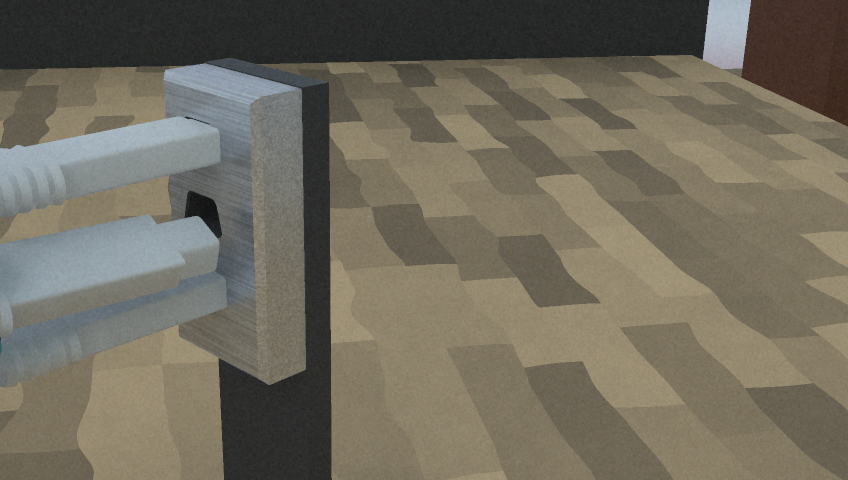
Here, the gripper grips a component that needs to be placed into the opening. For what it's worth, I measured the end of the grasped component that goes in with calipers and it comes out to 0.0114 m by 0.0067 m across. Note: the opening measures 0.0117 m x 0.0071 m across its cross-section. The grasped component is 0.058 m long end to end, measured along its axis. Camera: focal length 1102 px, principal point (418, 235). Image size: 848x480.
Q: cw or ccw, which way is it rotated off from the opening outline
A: cw
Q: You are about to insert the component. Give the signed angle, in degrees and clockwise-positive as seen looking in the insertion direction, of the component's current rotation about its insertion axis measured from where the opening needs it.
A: +27.4°
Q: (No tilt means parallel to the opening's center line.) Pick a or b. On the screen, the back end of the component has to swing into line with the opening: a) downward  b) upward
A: a
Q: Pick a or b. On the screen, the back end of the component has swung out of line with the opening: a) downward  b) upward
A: b
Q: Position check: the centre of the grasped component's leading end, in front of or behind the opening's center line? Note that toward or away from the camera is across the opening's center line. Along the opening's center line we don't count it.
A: In front
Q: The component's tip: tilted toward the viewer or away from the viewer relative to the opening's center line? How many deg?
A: 0.9 deg away
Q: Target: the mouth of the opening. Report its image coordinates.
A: (202, 213)
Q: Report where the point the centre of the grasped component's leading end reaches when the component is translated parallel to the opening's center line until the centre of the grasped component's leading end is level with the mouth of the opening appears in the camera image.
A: (228, 233)
